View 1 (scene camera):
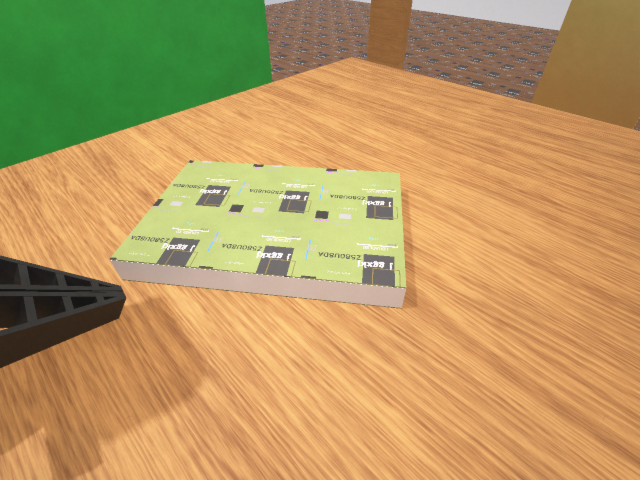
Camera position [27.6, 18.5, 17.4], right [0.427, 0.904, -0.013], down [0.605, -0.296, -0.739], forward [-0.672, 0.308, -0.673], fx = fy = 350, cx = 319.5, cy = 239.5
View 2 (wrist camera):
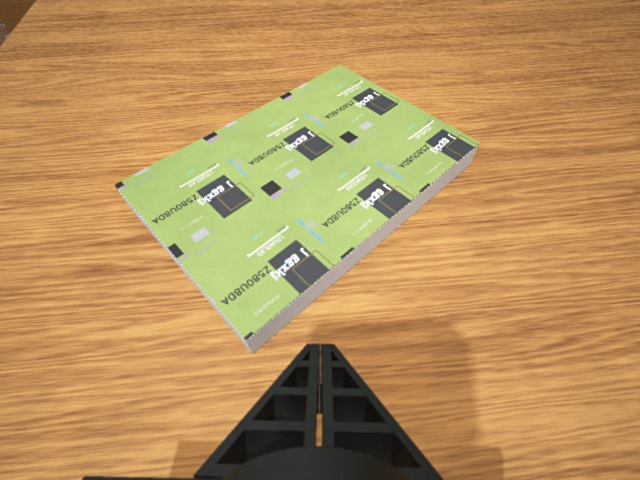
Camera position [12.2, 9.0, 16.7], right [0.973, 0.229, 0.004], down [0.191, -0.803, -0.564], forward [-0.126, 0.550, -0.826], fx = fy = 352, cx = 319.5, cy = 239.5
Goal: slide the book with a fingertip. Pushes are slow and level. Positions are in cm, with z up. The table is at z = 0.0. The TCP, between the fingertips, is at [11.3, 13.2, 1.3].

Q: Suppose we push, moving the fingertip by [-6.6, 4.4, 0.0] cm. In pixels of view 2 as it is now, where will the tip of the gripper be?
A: [215, 245]

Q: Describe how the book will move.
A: It slides, and turns clockwise by about 25° (seen from above).

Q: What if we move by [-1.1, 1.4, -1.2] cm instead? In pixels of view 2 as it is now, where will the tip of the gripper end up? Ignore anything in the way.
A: [304, 331]
